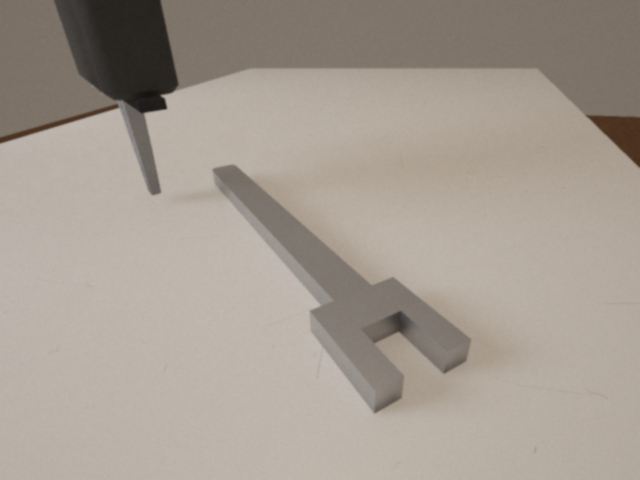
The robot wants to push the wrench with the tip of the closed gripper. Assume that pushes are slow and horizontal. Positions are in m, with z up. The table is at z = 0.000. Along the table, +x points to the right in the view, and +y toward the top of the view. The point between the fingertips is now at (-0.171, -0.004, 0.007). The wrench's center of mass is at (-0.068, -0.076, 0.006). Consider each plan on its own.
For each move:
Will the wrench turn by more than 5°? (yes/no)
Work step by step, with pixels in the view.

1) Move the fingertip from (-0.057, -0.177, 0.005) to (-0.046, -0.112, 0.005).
Center of mass: (292, 241)
Path: (307, 402) to (333, 280)
Looking along the push, its line passes 0.027 m right of the center of mass.
Pushing on the right turns it counterclockwise.
Answer: yes

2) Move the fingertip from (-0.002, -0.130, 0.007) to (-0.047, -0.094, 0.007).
Center of mass: (292, 241)
Path: (436, 299) to (330, 256)
The line of the push goes through the center of mass.
That leaves almost no lever to turn it.
Answer: no
